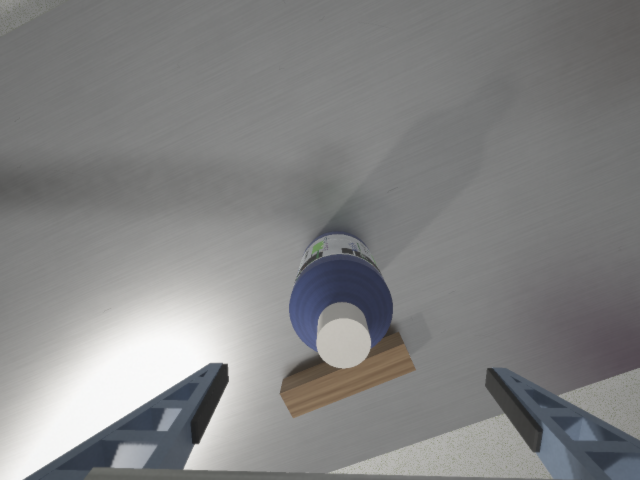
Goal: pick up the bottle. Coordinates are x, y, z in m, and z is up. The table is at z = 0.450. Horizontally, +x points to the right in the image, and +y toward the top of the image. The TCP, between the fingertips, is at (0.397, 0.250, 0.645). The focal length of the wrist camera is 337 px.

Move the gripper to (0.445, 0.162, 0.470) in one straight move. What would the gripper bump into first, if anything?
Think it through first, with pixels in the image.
Path of the gripper's tip: (355, 374) to (392, 348)
Height above the table: 0.195 m to 0.020 m
After 0.109 m, a finger hits the bottle at (313, 349).
Answer: The bottle

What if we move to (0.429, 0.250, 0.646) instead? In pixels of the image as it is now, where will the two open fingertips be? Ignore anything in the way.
(319, 374) and (581, 379)

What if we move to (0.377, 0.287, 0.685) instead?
(73, 322) and (492, 329)

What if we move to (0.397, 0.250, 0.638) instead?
(233, 362) and (477, 366)

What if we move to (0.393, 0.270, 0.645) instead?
(213, 317) and (478, 320)
